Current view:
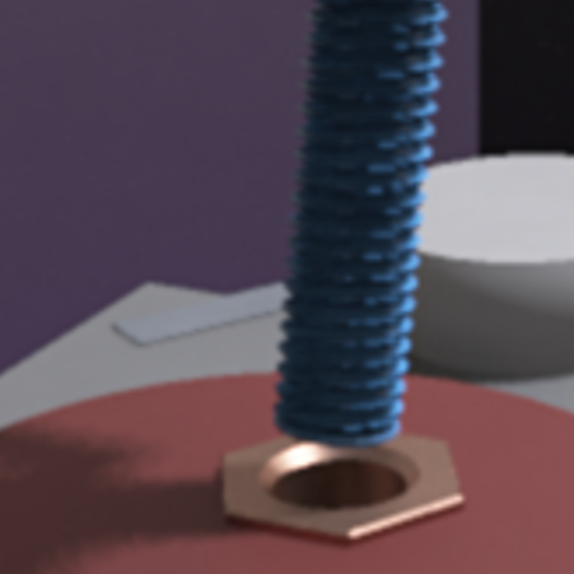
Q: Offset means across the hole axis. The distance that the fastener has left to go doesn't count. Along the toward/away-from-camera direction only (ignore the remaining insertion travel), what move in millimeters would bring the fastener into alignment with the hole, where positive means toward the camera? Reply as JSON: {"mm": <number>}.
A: {"mm": -3.4}

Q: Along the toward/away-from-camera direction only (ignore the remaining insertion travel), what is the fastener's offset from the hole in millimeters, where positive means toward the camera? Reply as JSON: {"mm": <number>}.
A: {"mm": 3.4}

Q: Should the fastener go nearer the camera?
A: No

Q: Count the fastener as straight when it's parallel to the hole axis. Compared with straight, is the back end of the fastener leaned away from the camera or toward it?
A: Away from the camera

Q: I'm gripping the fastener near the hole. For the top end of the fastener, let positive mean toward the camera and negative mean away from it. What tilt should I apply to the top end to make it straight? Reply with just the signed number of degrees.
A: 5

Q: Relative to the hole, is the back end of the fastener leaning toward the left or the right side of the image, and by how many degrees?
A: Toward the right side, 7 degrees

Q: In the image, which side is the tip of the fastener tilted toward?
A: Left
